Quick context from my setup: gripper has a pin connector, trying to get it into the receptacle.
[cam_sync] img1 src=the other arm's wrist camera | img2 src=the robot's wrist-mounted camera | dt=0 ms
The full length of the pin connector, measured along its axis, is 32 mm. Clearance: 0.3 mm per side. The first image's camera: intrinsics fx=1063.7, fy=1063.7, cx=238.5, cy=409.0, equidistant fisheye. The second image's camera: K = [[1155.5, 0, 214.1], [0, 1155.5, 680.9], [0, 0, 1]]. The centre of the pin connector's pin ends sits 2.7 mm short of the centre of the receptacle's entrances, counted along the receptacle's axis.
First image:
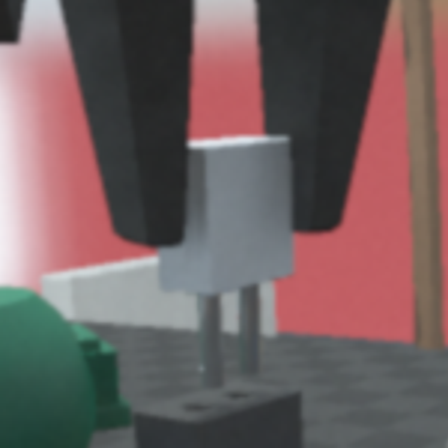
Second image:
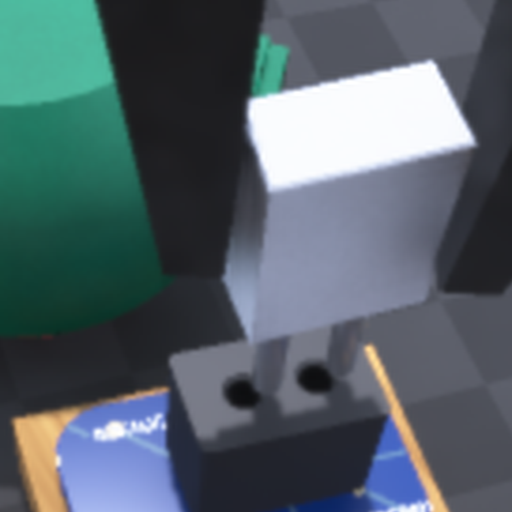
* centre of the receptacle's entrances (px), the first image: (218,400)
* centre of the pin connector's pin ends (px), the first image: (232,379)
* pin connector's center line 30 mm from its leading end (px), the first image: (223,155)
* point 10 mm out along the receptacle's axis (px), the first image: (214,327)
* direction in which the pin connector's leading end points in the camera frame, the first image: [0.04, 0.95, 0.29]
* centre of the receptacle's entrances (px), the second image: (280,384)
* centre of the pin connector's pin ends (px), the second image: (303,372)
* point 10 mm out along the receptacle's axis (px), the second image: (292,317)
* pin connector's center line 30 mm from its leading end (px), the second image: (350,141)
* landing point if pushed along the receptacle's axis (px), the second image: (300,389)
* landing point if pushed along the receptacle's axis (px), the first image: (234,398)
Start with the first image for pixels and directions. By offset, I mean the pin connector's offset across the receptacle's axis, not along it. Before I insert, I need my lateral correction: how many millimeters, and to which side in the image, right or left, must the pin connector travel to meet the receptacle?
2.1 mm, left
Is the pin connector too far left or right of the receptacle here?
right
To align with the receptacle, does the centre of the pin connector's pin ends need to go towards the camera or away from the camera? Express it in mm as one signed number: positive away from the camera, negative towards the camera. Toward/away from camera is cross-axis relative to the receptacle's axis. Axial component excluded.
-0.6
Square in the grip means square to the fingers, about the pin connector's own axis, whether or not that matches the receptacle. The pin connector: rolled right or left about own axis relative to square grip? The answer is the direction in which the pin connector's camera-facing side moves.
right
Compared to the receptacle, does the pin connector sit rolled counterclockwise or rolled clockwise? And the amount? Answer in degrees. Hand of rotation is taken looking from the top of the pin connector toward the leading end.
counterclockwise, 1°
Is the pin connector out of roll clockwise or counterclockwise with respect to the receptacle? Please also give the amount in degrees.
counterclockwise, 1°
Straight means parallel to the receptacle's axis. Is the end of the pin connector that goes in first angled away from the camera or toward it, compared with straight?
away
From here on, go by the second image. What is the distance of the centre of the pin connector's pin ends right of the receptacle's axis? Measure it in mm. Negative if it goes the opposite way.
2.2
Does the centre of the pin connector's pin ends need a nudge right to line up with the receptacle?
no
